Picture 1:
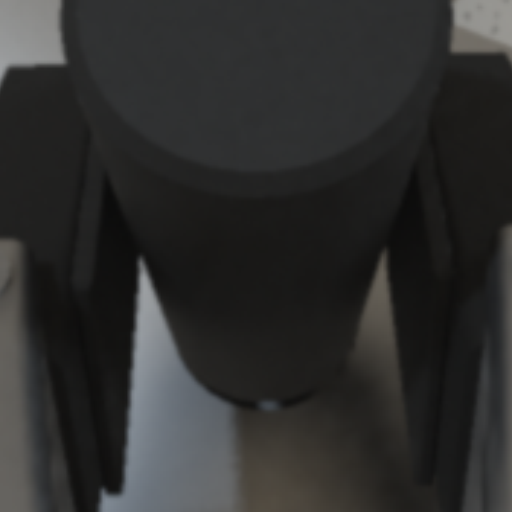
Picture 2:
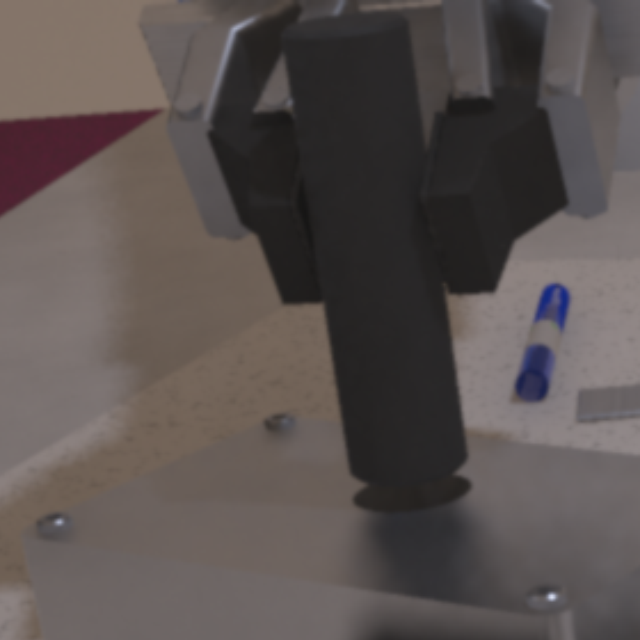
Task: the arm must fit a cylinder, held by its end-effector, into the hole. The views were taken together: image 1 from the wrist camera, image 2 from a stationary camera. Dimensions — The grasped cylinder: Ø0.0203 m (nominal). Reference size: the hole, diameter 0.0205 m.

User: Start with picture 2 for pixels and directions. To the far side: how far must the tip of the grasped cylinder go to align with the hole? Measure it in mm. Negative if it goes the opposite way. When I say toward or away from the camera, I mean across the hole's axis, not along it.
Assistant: 0.1

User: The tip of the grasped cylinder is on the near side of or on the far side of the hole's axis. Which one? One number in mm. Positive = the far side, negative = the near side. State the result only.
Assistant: -0.1
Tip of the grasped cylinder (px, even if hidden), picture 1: x=263, y=302
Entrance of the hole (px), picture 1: x=264, y=311
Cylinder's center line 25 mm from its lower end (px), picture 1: x=262, y=243
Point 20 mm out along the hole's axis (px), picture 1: x=263, y=268
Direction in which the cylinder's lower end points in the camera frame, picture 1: [0.00, 0.42, 0.91]
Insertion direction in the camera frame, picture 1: [0.00, 0.42, 0.91]
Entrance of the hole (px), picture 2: x=412, y=492
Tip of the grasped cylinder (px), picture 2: x=409, y=468
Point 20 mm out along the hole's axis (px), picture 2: x=396, y=379
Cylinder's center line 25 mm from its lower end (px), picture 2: x=388, y=326
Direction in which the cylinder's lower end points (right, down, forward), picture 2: [0.08, 0.92, 0.39]
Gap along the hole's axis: 4.2 mm
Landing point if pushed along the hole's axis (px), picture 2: x=413, y=492
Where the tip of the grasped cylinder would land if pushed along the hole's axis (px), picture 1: x=263, y=310
